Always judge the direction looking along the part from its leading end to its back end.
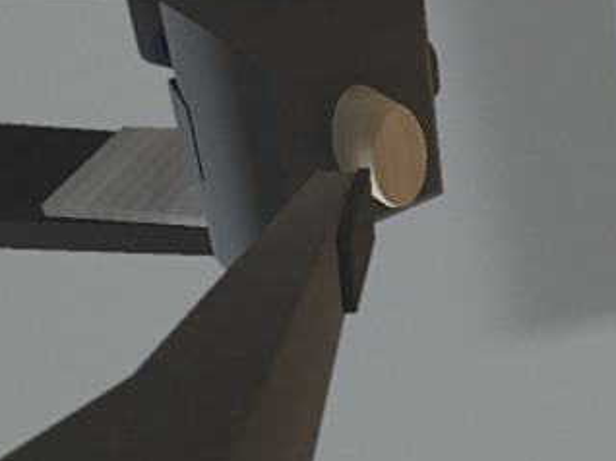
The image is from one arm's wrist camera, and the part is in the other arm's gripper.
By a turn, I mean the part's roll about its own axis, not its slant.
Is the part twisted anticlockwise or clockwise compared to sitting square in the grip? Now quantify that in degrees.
Clockwise, 6°
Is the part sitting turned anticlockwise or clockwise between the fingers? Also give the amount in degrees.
Clockwise, 6°
